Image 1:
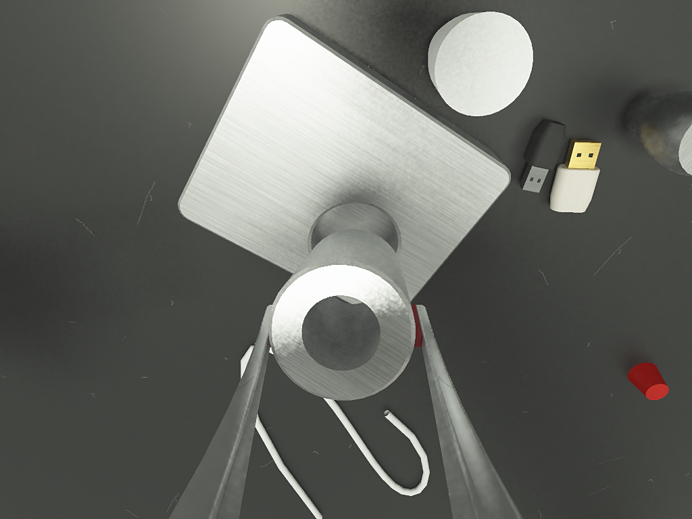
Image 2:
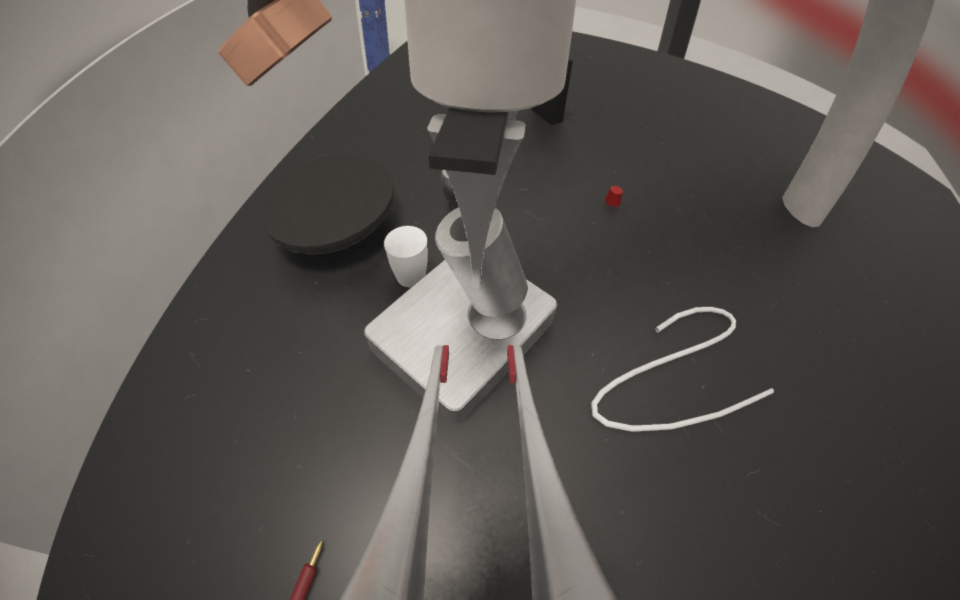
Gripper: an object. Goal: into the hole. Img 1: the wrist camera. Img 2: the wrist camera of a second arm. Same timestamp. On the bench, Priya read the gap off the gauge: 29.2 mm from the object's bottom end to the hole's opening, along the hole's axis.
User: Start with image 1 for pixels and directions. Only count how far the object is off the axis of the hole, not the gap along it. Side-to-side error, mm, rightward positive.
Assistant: -1.1 mm

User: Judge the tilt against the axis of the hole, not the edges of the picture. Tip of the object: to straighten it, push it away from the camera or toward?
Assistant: Toward

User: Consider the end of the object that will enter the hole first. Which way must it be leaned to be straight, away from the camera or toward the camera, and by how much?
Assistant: Toward the camera, 19°

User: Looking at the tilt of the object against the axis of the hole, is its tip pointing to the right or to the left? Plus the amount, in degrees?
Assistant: Right, 3°

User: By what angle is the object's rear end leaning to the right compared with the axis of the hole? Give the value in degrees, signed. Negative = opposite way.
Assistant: -3
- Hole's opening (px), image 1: (354, 245)
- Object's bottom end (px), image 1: (353, 278)
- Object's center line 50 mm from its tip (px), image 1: (344, 317)
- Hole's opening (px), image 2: (497, 314)
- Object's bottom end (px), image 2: (498, 291)
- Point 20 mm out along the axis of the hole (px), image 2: (498, 297)
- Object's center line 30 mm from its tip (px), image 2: (485, 263)
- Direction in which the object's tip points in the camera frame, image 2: [0.30, 0.52, 0.80]
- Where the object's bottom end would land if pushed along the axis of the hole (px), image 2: (496, 315)
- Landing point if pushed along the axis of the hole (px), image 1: (352, 244)

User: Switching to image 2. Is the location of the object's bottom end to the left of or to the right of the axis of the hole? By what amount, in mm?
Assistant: Left, 0.5 mm

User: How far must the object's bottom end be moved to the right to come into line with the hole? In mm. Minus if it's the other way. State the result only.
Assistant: 0.5
